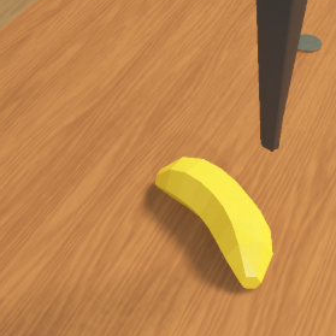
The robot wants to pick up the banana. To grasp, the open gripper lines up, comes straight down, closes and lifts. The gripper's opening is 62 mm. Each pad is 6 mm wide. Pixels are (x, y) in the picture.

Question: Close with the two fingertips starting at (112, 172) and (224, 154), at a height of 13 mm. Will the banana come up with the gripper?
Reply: No.
